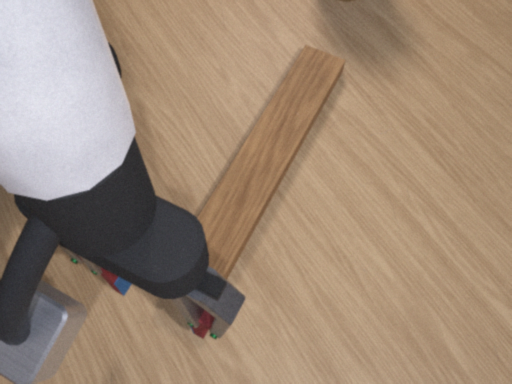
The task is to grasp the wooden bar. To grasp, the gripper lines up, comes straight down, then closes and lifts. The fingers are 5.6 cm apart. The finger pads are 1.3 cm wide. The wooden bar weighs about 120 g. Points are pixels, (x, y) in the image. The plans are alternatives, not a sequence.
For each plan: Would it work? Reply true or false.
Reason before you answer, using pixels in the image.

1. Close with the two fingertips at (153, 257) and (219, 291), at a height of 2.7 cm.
Way in: clear.
Between the pads: nothing. They close 1.0 cm short of it.
Answer: false

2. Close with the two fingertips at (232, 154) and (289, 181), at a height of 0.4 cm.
Way in: clear.
The fingers overlap it by 1.3 cm from their tips.
Width at the pads: 4.1 cm
Once gripped, the pads press on it head-on.
Weight: about 120 g
Center of mass: (261, 164), 0.2 cm horizontally from the middle of where it's gripped
The pads can hold that.
Answer: true

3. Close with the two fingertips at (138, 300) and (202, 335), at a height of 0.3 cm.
Way in: clear.
Between the pads: nothing. They close 0.7 cm to the side of it.
Answer: false

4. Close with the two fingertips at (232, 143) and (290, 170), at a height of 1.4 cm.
Way in: clear.
The fingers overlap it by 0.3 cm from their tips.
Width at the pads: 4.1 cm
Once gripped, the pads press on it head-on.
Weight: about 120 g
Center of mass: (261, 164), 0.3 cm horizontally from the middle of where it's gripped
The pads can hold that.
Answer: true

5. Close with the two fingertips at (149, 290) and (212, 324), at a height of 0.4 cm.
Way in: clear.
The fingers overlap it by 1.3 cm from their tips.
Width at the pads: 4.1 cm
Once gripped, the pads press on it head-on.
Weight: about 120 g
Center of mass: (261, 164), 13.5 cm horizontally from the middle of where it's gripped
The pads can hold that.
Answer: true
